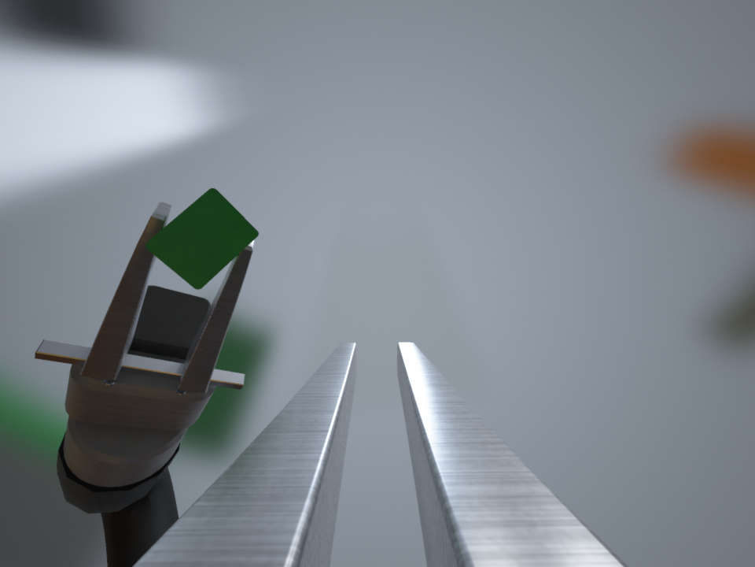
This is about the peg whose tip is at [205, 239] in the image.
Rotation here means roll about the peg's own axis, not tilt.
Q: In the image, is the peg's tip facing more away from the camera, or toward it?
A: Toward
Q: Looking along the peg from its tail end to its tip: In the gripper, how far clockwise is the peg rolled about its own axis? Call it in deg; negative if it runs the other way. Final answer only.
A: -26
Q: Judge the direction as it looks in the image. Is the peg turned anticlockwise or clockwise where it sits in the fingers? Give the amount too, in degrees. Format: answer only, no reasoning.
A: Clockwise, 26°
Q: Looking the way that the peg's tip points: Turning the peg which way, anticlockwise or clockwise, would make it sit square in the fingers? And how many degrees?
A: Clockwise, 26°
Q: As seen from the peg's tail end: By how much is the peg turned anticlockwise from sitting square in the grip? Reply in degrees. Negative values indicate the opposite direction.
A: 26
